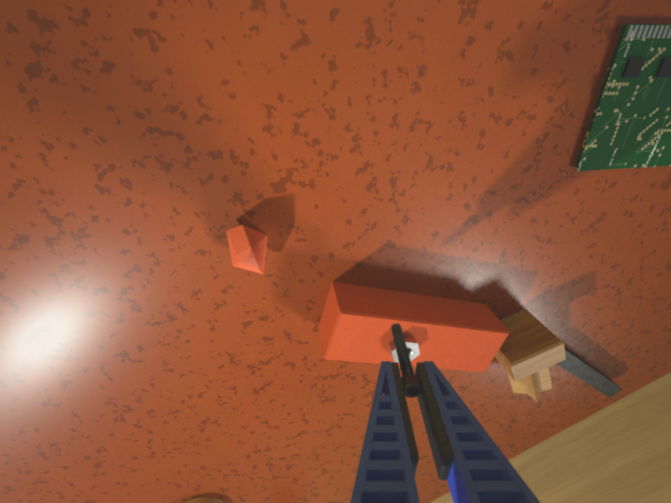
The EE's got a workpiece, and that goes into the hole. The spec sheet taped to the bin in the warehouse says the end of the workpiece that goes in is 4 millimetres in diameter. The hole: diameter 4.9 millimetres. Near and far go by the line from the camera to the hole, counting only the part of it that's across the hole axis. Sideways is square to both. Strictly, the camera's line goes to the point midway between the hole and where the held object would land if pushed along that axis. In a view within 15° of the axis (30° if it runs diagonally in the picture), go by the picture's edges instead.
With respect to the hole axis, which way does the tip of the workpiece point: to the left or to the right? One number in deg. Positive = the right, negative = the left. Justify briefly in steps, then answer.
Tip at (395, 326)
20 mm back along its center line: (406, 368)
If it were straight, that would be at (415, 368)
The difference has a component of 8.3 px to the left
At about 3.07 px/mm, that's 8.3 / 3.07 = 2.7 mm
Its tail end leans asin(2.7 / 20) = 8° that way, so its tip points to the right
=> 8
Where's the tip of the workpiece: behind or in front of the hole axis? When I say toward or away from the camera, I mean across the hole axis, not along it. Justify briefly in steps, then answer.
Tip at (395, 326), hole at (406, 352)
Gap along the axis ≈ 0.4 mm
Pushed straight in, it lands at (395, 326)
Its miss has a component of 28.6 px toward the viewer
Scale that way ≈ 1.8 px/mm
Offset = 28.6 / 1.8 = 15.9 mm
=> in front
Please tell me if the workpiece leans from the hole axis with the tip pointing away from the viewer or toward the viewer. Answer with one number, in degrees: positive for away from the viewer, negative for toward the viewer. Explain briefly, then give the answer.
If it were straight, the workpiece would be seen about 45° from end-on
It's seen about 42° from end-on
Its tail end leans 45 - 42 = 3° toward the viewer, so its tip points away from the viewer
=> 3
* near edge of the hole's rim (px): (404, 349)
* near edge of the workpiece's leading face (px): (394, 323)
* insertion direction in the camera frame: [-0.15, -0.46, 0.87]
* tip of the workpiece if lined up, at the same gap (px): (406, 353)
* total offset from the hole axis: 15.9 mm
